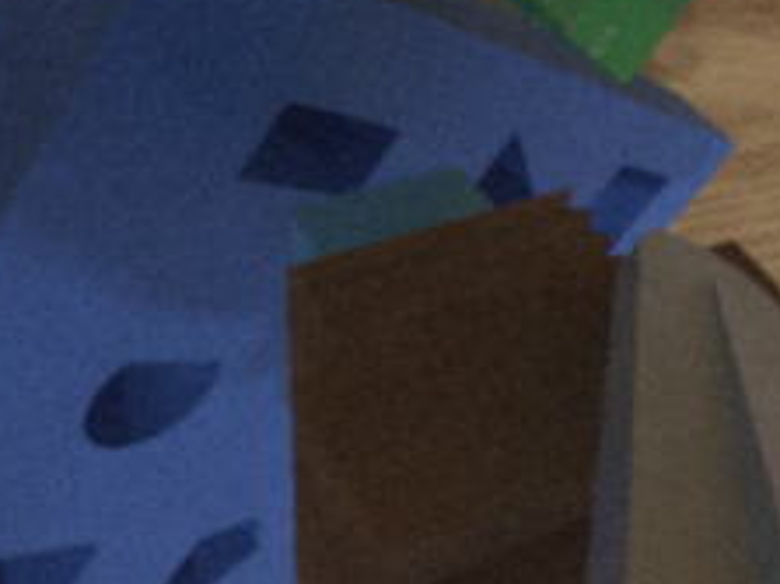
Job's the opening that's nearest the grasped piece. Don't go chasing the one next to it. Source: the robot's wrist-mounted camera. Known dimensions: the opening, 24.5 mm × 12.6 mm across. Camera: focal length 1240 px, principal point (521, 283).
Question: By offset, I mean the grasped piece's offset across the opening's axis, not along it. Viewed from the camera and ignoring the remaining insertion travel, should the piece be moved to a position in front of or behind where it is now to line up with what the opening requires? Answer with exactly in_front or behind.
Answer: in_front
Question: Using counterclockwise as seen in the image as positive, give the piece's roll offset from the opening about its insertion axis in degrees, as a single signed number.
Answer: 35.9
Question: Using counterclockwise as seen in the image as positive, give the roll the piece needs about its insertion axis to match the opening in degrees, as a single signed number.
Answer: -35.9
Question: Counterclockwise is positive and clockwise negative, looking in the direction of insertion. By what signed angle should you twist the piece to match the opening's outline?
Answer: -35.9°
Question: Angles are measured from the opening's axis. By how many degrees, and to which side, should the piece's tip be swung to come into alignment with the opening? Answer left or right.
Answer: 5.7 degrees, left
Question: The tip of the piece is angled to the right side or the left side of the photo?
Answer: It is angled to the right side.
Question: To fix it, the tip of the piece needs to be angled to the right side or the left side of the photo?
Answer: It needs to be angled to the left side.
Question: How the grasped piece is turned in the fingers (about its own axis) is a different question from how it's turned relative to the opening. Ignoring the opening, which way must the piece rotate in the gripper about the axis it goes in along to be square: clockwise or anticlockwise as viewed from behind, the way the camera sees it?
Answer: clockwise
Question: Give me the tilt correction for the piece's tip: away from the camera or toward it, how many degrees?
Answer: Toward the camera, 12.7°
